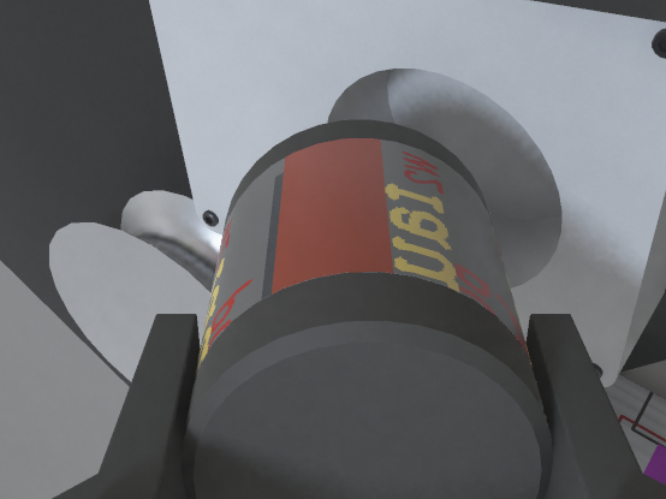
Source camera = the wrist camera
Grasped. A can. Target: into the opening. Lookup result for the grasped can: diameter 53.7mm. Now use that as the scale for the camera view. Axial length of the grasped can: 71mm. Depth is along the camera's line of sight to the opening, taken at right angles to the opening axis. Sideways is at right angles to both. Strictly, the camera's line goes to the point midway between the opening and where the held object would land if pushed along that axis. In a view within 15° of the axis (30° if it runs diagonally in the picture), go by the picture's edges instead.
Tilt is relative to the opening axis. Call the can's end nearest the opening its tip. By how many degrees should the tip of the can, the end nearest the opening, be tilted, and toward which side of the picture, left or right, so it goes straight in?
20° to the right
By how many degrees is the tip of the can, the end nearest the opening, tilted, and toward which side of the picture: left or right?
20° to the left
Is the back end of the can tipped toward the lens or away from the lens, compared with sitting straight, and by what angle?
Toward the lens, 30°
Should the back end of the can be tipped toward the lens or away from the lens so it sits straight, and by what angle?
Away from the lens, 30°
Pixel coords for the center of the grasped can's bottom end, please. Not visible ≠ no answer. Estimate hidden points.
[357, 241]
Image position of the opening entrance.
[437, 189]
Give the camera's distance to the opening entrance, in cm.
21.1 cm
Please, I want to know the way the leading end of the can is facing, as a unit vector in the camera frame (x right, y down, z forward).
[0.00, -0.59, 0.81]
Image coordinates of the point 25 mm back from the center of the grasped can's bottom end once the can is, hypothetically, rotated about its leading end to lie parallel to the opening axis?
[288, 322]
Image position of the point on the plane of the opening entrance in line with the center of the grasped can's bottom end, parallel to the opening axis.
[413, 175]
